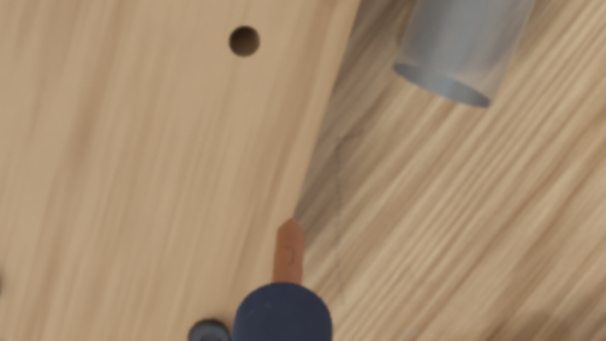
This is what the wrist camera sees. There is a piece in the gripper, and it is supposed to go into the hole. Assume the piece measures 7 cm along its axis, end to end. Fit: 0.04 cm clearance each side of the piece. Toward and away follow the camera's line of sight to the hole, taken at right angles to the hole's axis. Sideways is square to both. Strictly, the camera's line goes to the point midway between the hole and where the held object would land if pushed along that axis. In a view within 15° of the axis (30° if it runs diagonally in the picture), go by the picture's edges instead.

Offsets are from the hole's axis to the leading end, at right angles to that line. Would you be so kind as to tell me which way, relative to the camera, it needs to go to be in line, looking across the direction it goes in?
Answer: Toward the camera
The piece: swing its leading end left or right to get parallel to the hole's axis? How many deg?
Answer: Left, 9.7 degrees
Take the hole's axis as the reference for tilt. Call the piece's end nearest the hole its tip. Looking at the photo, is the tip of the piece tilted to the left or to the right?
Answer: To the right.
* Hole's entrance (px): (244, 41)
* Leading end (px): (291, 219)
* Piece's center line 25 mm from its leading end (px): (283, 328)
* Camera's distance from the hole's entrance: 19.1 cm
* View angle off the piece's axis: 21.8 degrees
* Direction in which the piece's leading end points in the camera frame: [0.02, -0.45, 0.90]
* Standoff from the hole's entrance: 31.0 mm
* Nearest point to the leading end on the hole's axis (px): (285, 129)
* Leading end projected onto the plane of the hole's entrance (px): (251, 120)
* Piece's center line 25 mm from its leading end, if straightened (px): (335, 326)
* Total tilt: 10.4 degrees
